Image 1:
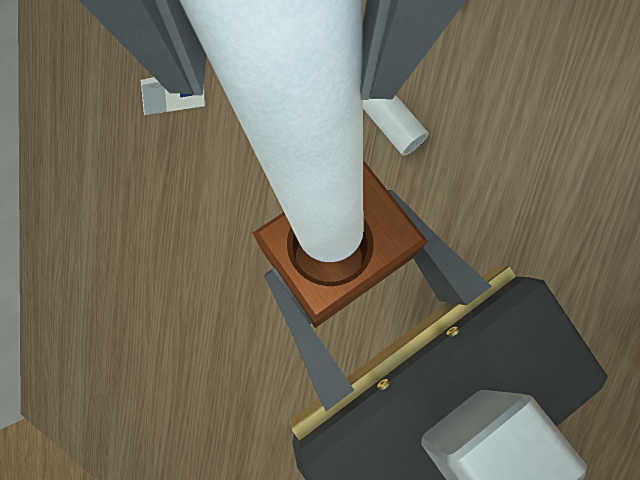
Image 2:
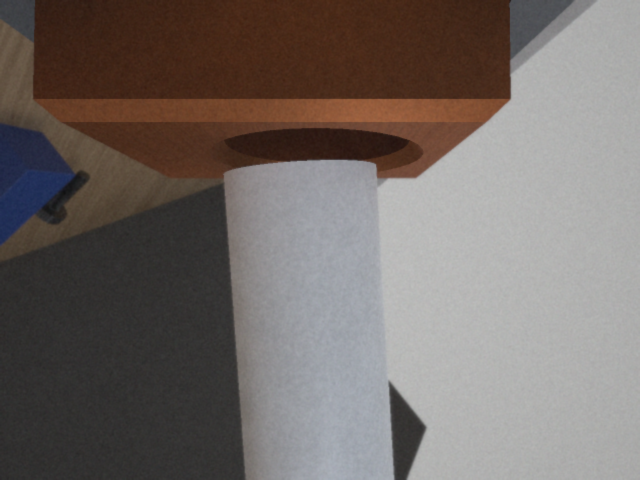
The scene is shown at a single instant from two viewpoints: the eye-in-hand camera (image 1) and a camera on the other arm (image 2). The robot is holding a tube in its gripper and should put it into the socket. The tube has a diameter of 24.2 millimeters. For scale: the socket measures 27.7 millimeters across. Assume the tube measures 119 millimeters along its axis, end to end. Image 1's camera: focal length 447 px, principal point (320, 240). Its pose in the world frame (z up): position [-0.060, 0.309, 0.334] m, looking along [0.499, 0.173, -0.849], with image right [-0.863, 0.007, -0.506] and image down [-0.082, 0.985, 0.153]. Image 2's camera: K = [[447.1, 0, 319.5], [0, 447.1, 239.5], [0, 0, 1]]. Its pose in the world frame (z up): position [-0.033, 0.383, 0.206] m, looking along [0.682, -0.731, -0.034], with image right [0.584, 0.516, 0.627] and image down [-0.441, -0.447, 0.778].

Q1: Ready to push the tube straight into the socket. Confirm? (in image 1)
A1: No. Swing the tube's back end 6° right, pivoting on its tip. Shift the tube 4.7 mm closer to the camera. Then guide it straight in.
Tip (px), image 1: (330, 229)
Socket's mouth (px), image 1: (330, 243)
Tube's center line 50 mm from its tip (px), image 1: (316, 170)
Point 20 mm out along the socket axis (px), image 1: (331, 227)
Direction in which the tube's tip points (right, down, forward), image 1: [0.09, 0.28, 0.95]
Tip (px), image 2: (300, 171)
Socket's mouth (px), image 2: (316, 157)
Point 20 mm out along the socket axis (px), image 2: (316, 289)
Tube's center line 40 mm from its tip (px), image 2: (316, 414)
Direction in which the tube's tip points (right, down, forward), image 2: [-0.06, -1.00, -0.04]
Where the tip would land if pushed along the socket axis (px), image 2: (300, 162)
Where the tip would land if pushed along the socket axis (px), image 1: (329, 230)
